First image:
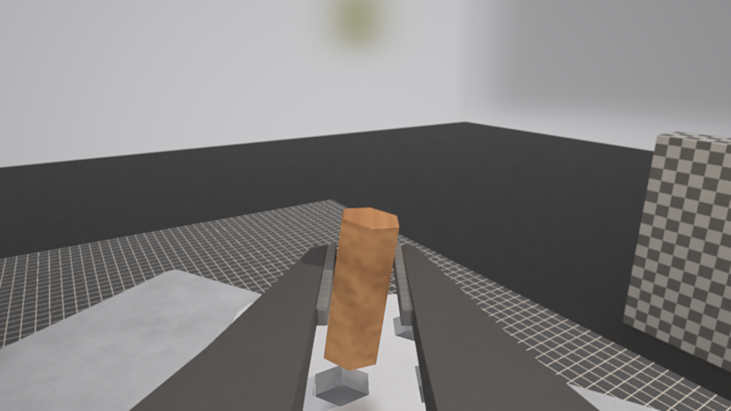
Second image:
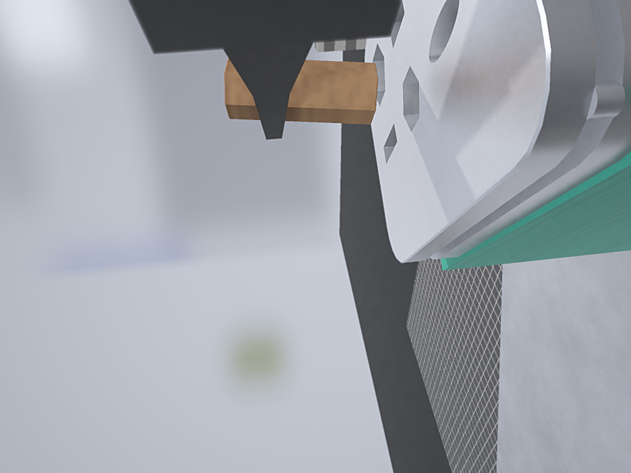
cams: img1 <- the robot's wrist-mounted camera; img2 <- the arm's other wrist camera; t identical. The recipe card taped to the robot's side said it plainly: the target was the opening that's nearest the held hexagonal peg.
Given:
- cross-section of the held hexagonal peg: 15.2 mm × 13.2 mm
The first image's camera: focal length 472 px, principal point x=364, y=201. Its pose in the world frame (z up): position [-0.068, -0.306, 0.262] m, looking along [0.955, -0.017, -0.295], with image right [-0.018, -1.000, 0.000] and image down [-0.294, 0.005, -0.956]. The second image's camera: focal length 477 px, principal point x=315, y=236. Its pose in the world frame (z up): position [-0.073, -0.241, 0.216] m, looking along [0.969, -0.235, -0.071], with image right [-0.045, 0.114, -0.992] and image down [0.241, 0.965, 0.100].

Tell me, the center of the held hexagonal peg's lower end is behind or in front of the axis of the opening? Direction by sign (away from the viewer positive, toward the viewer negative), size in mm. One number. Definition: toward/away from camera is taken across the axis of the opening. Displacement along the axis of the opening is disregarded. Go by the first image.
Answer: 0.1

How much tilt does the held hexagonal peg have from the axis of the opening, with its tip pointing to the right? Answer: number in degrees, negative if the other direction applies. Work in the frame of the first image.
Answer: -8
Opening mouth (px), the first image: x=341, y=384
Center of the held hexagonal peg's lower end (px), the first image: x=350, y=353
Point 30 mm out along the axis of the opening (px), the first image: x=339, y=280
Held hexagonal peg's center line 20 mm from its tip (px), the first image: x=360, y=282
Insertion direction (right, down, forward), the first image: [0.00, 0.96, 0.29]
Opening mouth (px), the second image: x=410, y=99
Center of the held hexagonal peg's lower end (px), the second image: x=373, y=94
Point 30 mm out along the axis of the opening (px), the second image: x=294, y=109
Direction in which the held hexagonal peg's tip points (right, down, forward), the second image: [1.00, 0.03, 0.04]
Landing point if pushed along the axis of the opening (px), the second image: x=409, y=91
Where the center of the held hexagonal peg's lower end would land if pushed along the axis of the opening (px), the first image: x=350, y=383

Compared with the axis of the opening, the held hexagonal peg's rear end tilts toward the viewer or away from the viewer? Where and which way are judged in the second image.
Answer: Away

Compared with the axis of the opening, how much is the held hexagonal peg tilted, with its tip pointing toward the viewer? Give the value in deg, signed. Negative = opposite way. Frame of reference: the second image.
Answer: 4

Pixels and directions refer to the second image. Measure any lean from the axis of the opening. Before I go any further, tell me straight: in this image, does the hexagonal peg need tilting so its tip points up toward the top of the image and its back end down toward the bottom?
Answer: Yes
